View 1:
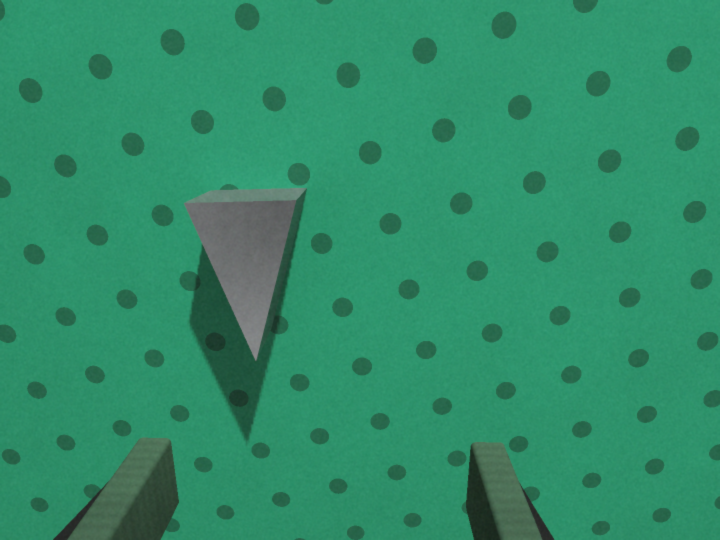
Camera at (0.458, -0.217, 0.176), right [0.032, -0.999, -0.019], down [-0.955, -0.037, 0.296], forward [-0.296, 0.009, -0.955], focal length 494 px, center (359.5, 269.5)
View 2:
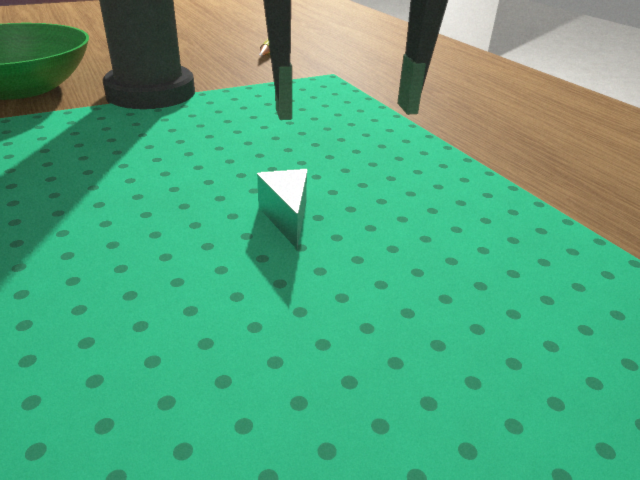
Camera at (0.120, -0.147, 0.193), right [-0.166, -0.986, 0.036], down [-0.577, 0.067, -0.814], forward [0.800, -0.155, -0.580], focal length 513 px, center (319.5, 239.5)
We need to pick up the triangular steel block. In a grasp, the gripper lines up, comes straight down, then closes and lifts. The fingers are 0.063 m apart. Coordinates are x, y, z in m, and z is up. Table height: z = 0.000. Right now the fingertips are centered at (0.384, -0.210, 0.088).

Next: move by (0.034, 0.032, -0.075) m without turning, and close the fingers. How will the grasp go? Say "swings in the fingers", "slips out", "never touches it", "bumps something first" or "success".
success

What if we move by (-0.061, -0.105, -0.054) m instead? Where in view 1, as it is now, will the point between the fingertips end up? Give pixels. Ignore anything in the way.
(628, 524)

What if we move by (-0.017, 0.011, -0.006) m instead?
(275, 511)

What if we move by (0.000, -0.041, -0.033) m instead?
(477, 398)
